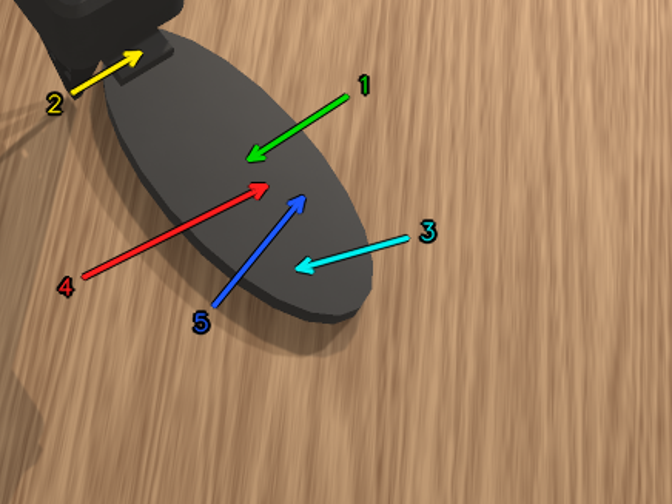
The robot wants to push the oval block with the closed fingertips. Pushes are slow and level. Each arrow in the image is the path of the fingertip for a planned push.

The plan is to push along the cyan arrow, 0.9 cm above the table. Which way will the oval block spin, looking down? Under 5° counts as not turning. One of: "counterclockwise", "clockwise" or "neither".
clockwise
